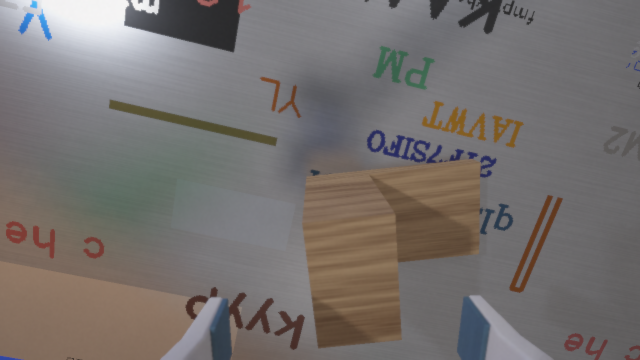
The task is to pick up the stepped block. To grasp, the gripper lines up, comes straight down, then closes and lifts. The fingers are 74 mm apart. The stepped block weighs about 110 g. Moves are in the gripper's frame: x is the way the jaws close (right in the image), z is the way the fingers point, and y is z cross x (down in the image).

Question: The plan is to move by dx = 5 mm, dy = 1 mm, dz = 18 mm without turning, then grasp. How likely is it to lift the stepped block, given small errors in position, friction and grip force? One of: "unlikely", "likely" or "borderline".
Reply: unlikely

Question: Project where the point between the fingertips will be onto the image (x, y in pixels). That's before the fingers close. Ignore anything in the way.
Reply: [355, 295]

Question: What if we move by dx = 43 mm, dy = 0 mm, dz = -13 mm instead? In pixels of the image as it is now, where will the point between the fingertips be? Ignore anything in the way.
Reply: [499, 354]
